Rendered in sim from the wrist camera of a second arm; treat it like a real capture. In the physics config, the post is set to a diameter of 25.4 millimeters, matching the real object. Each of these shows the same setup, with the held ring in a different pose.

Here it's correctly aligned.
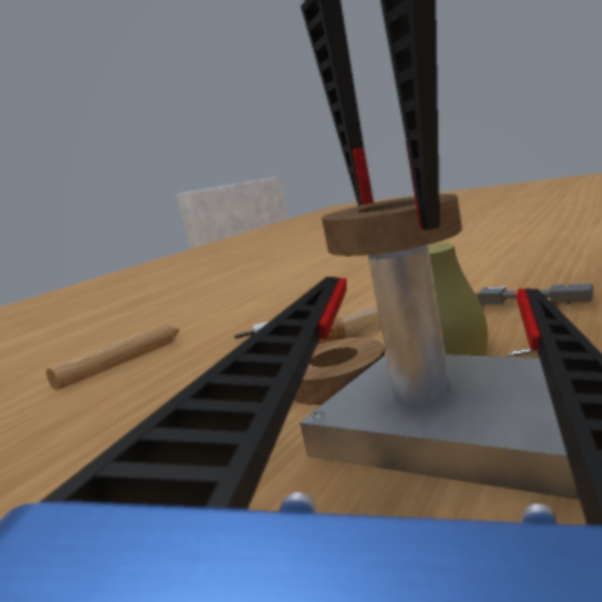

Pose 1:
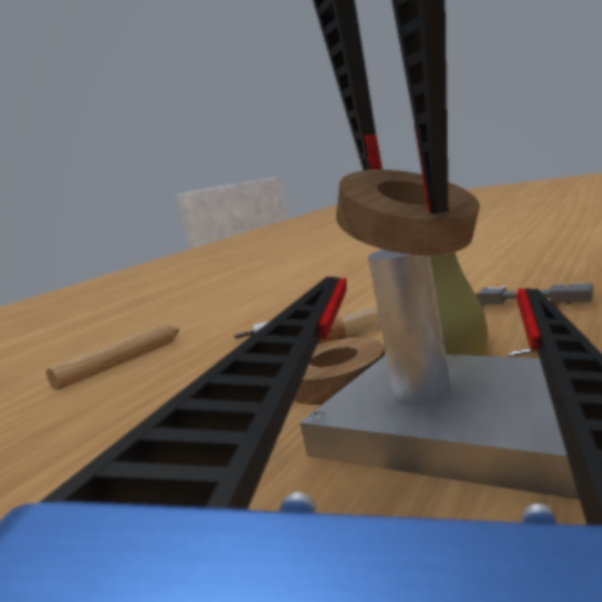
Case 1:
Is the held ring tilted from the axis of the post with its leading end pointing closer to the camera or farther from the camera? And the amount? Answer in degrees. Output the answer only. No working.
16° farther

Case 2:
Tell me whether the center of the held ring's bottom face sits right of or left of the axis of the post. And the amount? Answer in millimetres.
4.8 mm right

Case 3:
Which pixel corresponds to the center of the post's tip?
(398, 251)

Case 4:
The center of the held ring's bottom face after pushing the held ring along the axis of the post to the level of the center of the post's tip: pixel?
(409, 251)

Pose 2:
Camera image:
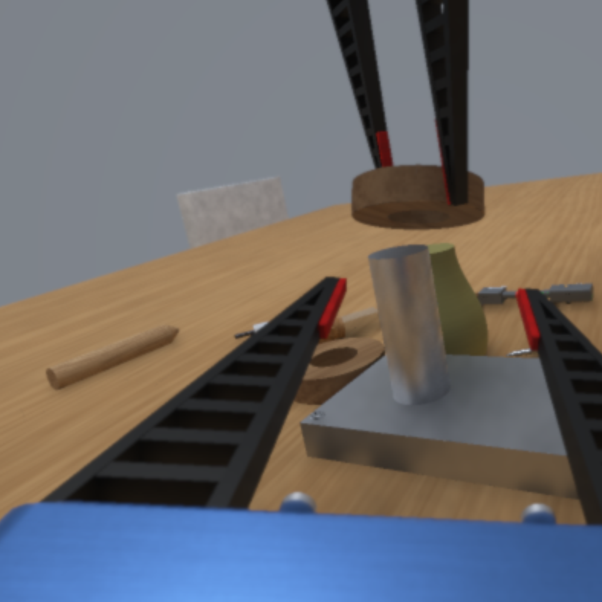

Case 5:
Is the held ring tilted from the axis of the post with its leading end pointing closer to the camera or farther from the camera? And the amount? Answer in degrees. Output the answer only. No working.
20° closer

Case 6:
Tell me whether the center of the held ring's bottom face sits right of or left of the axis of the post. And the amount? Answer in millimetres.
10.9 mm right

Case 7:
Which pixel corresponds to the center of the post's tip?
(398, 251)

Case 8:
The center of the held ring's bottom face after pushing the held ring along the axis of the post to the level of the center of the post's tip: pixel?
(423, 245)

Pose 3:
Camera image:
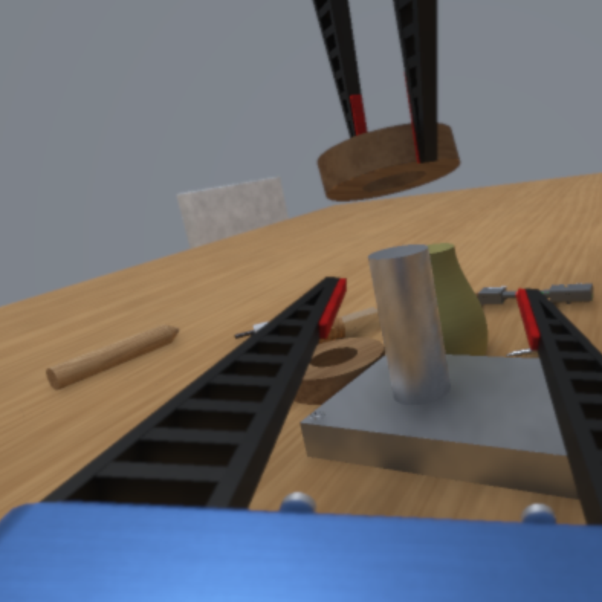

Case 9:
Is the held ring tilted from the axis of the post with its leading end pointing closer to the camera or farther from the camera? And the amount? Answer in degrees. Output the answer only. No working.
14° closer

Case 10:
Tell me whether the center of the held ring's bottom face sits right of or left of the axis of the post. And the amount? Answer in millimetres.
3.4 mm right

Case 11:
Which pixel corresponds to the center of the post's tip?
(398, 251)

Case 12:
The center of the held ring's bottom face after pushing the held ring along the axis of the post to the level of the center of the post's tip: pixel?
(406, 250)

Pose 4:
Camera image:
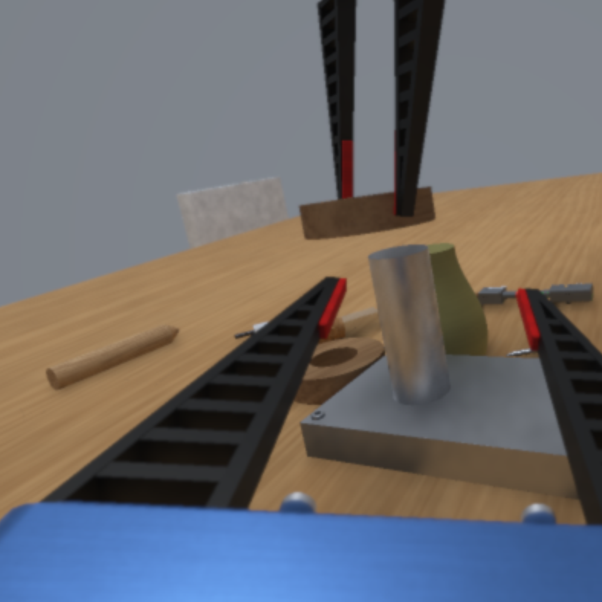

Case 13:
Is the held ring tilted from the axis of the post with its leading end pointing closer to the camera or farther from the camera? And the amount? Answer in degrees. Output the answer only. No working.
4° closer

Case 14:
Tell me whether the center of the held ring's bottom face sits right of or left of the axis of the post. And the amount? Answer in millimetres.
9.3 mm left

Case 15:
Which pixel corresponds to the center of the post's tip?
(398, 251)

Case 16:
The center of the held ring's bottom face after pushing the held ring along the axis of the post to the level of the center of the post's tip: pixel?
(375, 251)

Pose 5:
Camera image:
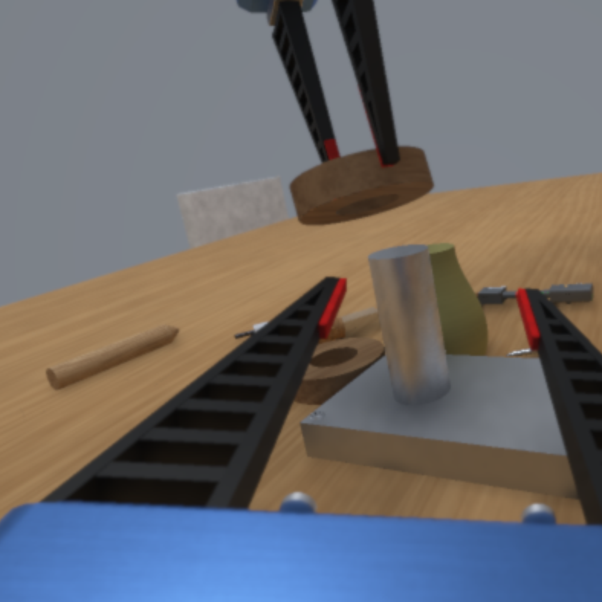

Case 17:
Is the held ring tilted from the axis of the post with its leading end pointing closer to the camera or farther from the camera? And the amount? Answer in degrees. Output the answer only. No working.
16° closer

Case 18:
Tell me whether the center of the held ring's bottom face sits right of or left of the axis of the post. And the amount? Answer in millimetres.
8.7 mm left

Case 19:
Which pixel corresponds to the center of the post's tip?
(398, 251)

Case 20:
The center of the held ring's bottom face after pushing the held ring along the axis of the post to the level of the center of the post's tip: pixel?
(377, 255)

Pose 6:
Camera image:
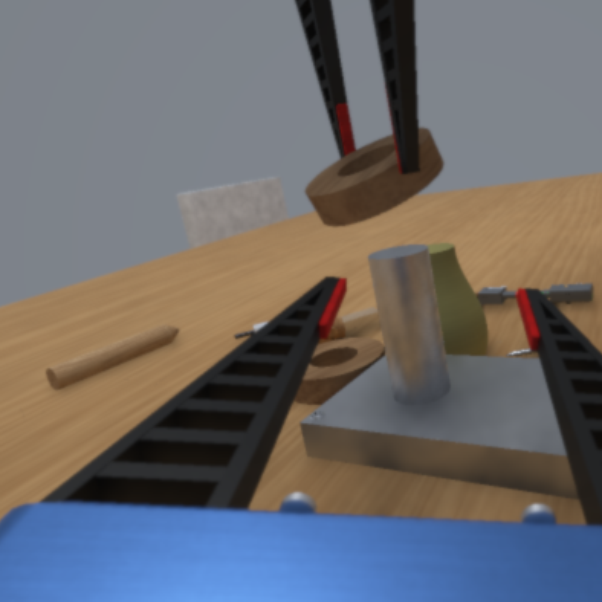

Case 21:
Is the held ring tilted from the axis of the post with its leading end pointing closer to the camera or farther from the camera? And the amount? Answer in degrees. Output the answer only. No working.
13° farther

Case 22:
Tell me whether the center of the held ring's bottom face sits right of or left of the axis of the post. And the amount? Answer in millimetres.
1.9 mm left

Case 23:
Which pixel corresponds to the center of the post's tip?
(398, 251)

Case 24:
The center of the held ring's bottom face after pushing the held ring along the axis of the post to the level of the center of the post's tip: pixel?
(393, 250)
